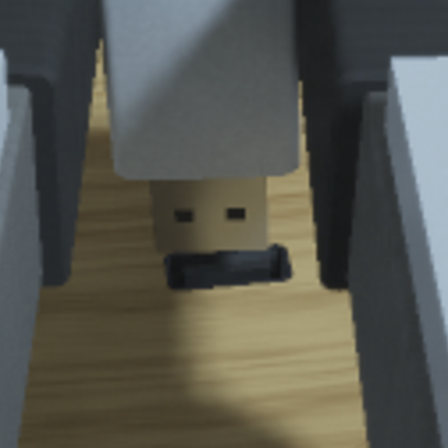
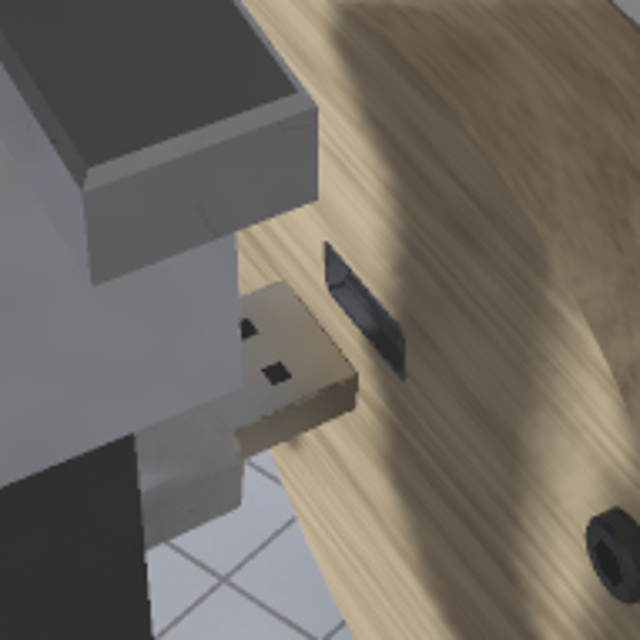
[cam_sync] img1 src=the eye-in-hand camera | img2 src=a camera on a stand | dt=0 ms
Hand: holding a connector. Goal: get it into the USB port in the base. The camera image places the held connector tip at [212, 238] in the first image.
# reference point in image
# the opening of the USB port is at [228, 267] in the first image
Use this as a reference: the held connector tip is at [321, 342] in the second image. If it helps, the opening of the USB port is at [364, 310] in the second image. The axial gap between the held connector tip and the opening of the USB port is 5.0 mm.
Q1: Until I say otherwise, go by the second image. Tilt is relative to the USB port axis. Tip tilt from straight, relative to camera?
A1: 2° away from the camera.
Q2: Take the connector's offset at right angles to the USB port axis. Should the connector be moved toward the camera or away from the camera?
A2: away from the camera
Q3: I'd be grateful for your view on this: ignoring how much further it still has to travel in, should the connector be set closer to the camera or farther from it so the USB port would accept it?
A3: farther
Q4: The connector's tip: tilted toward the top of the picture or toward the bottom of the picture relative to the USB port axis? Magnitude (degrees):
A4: 1° up
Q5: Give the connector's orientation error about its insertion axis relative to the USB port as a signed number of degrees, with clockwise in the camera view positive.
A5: 7°
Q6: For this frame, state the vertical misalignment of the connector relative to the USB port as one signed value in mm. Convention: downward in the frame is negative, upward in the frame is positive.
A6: -1 mm
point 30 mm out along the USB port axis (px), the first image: [227, 49]
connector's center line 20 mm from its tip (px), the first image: [203, 96]
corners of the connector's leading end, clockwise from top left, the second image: [284, 276], [360, 373], [358, 409], [283, 312]
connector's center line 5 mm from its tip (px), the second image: [267, 366]
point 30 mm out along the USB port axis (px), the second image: [23, 453]
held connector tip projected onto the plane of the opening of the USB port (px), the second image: [374, 319]
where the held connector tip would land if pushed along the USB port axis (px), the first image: [212, 271]
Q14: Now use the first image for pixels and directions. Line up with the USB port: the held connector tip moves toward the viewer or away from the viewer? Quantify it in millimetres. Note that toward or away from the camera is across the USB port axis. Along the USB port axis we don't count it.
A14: 1 mm away
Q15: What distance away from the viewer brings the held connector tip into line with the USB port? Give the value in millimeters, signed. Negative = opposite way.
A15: +1
